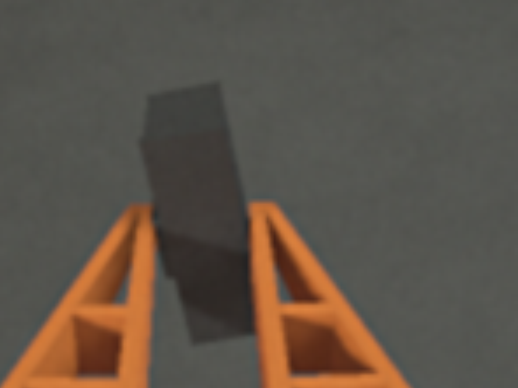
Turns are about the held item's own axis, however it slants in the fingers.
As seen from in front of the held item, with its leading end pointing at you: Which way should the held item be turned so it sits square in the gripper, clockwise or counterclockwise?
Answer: counterclockwise
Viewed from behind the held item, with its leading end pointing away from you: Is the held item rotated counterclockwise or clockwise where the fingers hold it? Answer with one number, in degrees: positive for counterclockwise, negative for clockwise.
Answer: 11
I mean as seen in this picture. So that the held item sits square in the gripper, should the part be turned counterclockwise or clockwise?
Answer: clockwise
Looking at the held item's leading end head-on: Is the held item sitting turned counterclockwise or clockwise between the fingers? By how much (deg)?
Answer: clockwise, 11°
